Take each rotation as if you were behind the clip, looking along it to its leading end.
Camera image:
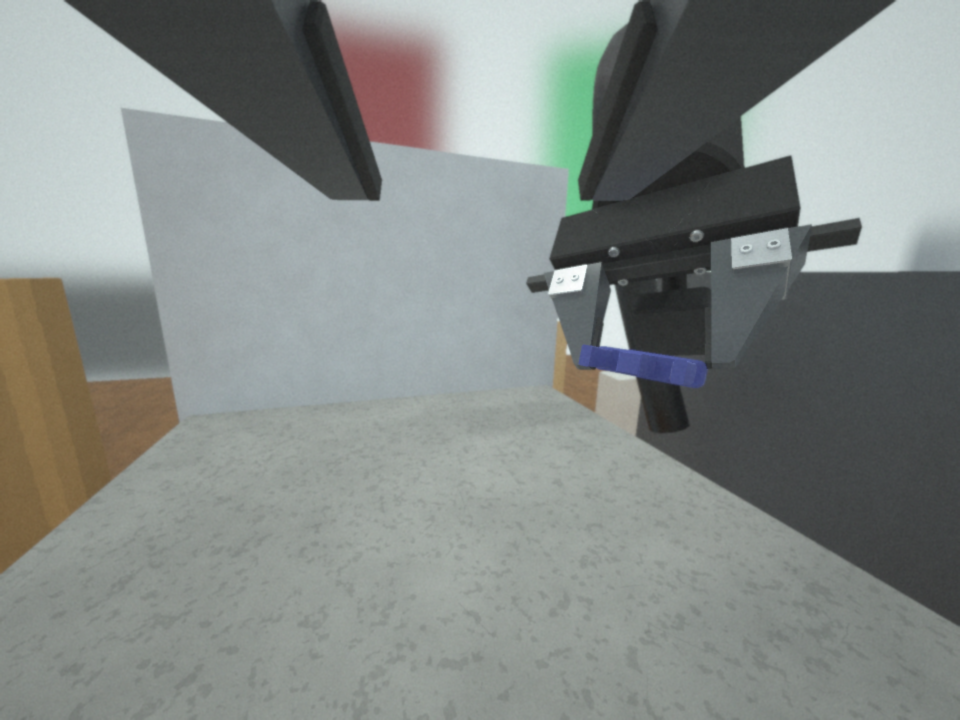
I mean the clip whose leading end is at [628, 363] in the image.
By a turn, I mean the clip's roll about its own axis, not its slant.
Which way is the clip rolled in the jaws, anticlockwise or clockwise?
anticlockwise

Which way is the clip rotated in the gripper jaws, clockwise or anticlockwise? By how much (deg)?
12 degrees anticlockwise
